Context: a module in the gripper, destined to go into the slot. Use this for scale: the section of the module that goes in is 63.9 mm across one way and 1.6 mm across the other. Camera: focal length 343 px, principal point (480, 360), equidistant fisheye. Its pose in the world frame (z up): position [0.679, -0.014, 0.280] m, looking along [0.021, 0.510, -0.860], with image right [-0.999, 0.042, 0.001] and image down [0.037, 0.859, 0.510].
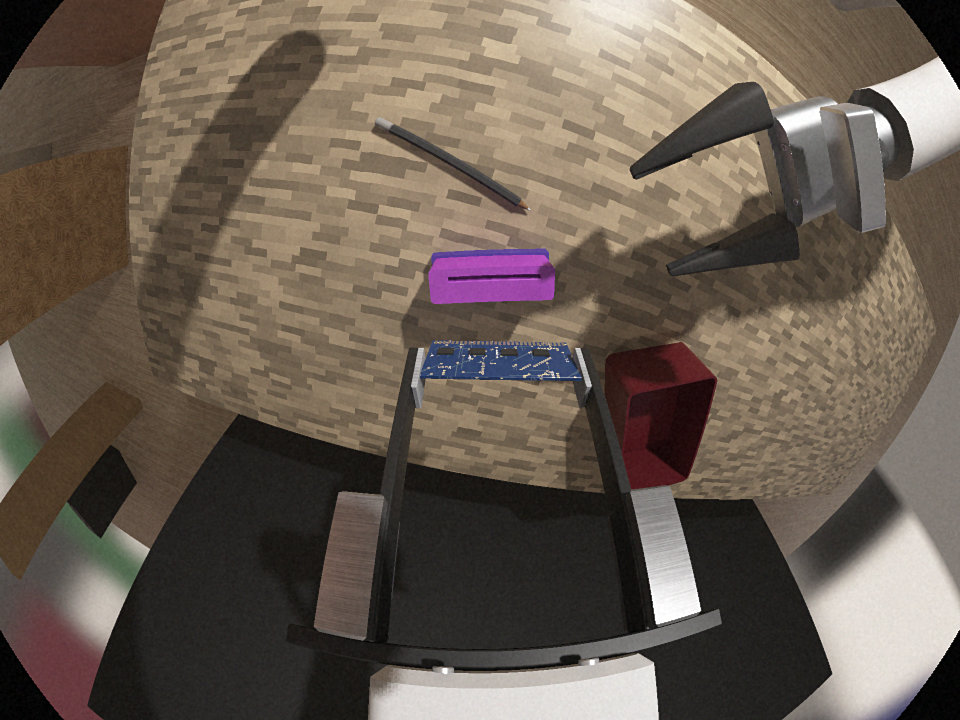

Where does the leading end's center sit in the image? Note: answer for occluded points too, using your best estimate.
(499, 342)

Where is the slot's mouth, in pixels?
(494, 277)

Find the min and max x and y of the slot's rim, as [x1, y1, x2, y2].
[447, 274, 540, 281]

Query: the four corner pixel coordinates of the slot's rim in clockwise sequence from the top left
(447, 277), (540, 274), (540, 278), (448, 281)

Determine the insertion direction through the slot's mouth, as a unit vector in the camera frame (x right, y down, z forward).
[0.00, -0.51, 0.86]

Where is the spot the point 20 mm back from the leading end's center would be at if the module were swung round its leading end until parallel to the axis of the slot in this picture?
(502, 364)

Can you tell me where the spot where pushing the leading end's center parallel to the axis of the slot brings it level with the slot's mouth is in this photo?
(493, 284)

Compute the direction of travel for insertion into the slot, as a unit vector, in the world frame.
[0.00, 0.00, -1.00]

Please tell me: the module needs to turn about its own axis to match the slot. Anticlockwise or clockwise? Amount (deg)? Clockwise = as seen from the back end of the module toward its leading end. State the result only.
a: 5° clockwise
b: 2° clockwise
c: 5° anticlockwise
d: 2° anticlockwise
d

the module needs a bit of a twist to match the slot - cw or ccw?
ccw

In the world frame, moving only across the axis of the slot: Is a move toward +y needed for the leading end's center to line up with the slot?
No

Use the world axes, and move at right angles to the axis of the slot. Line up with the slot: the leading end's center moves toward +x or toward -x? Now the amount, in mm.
1.2 mm -x

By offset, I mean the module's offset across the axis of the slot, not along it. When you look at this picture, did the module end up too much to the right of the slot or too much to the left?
left

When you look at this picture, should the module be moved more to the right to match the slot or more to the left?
right

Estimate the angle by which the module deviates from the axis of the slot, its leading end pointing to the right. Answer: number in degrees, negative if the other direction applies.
2

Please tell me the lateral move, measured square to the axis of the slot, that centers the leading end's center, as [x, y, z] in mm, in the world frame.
[-1.2, -4.9, 0.0]

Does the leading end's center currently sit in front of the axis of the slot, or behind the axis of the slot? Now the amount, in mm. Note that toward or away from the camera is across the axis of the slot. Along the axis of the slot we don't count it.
4.8 mm behind

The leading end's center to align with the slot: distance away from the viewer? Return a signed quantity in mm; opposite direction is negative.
-4.8
